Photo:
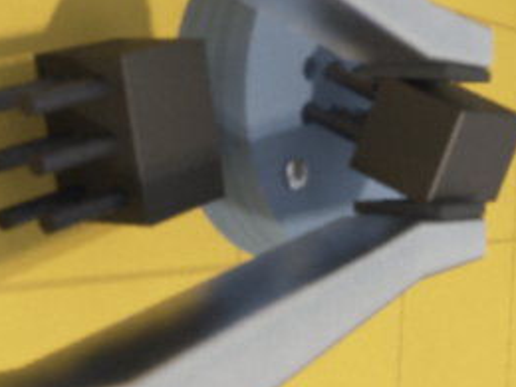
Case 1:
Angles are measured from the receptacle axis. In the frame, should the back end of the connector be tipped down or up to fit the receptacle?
up
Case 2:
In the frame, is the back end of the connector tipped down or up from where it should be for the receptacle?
down
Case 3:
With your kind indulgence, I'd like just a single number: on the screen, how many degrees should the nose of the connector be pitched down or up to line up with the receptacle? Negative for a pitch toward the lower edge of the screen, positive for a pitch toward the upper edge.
-21°
